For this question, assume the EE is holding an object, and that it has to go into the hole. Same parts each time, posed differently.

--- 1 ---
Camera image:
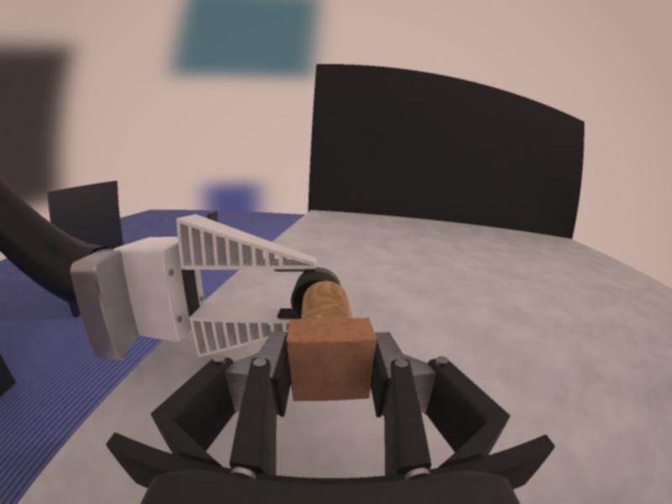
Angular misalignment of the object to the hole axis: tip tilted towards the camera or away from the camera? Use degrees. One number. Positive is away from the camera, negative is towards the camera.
-3
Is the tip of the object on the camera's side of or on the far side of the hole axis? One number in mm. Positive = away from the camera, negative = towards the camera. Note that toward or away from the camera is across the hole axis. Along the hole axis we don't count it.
-1.9

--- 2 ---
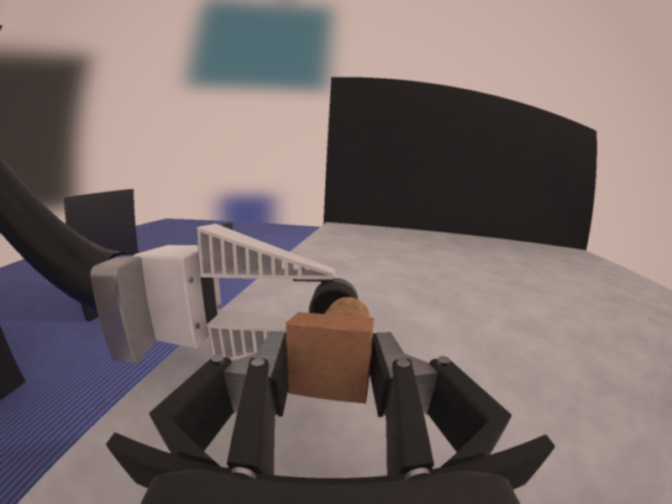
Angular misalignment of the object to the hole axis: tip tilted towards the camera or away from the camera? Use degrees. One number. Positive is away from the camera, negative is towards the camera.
+7
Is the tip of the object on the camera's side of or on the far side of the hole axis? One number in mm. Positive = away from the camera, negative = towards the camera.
+2.4

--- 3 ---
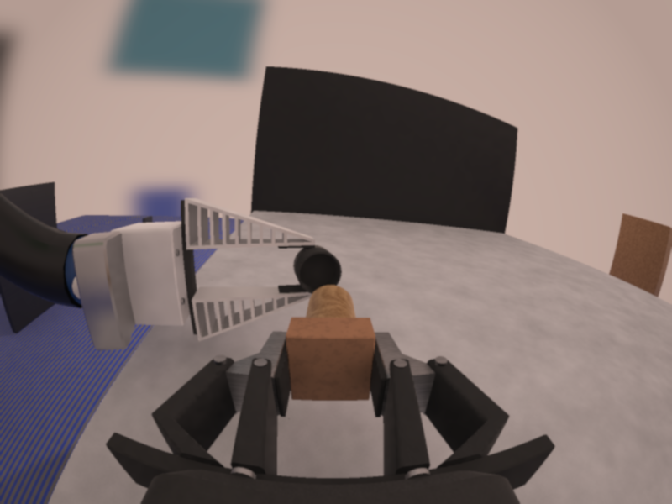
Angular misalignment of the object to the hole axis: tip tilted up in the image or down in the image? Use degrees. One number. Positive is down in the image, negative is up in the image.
-1
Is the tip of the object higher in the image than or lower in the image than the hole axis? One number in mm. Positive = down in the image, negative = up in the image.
+11.7

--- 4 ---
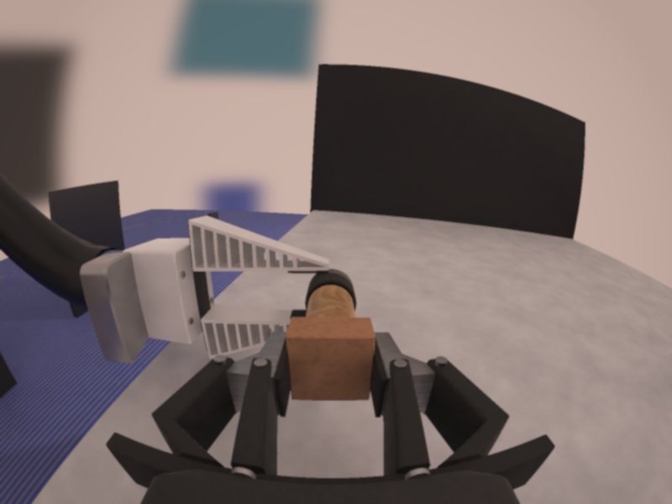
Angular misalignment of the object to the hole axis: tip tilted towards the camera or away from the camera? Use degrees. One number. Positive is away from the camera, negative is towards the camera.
0
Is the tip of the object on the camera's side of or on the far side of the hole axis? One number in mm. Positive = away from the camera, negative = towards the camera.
-0.1

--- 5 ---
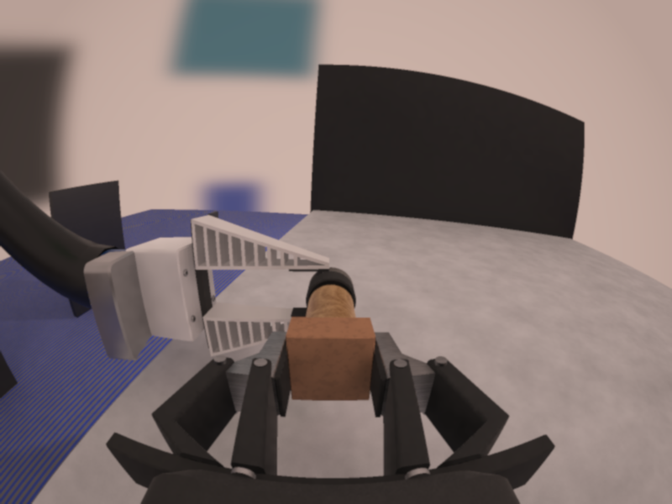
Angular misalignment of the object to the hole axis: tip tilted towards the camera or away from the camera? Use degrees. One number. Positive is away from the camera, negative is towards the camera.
0
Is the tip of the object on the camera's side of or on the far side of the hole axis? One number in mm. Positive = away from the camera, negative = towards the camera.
0.0

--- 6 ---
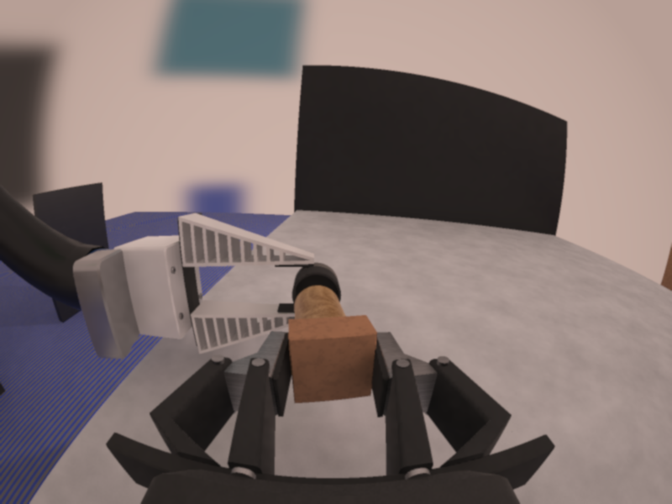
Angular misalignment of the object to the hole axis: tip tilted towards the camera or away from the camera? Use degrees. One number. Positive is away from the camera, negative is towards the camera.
0
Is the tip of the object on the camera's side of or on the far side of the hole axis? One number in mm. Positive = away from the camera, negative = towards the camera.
+2.6

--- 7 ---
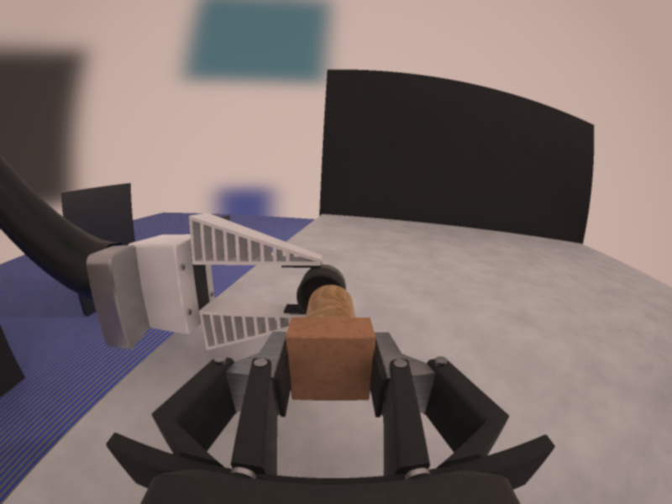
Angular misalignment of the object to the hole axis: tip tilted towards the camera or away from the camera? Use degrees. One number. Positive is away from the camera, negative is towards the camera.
-1
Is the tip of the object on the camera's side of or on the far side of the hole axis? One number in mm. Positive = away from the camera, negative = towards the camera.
+0.9
